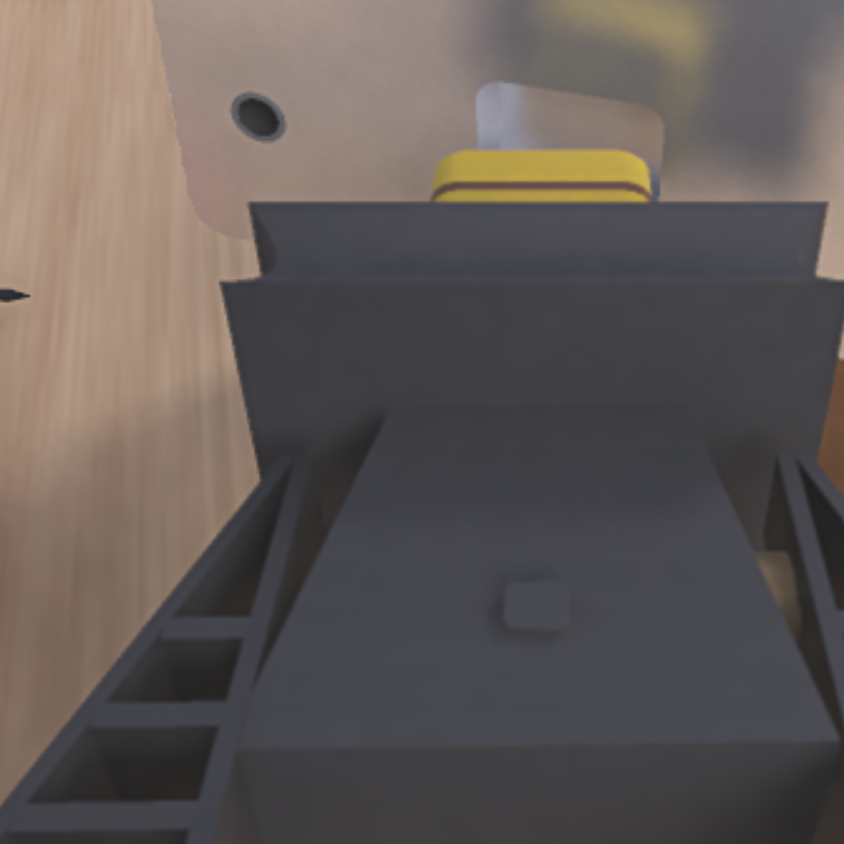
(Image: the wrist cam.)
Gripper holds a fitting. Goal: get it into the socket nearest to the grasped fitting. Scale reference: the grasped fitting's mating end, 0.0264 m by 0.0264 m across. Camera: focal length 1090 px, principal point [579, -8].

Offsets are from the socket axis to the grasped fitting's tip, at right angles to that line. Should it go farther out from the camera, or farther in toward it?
Farther out from the camera, 3 mm.
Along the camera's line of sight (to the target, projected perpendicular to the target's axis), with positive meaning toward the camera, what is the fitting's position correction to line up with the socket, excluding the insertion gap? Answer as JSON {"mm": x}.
{"mm": -3}
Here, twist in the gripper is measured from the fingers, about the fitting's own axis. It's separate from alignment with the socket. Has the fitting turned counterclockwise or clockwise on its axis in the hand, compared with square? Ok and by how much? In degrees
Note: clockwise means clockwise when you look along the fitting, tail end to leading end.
0°
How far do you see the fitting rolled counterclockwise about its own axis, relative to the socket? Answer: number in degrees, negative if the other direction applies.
0
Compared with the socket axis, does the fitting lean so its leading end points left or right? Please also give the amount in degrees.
15° left
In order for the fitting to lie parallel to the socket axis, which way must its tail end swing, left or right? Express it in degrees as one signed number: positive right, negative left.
-15
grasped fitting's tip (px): [541, 226]
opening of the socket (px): [567, 171]
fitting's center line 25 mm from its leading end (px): [539, 386]
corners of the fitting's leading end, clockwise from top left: [439, 149], [644, 150], [634, 296], [448, 296]
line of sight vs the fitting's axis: 43°
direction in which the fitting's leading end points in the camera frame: [-0.02, -0.51, 0.86]
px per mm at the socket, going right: 7.1
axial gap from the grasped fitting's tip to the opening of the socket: 15 mm
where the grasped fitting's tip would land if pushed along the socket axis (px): [571, 156]
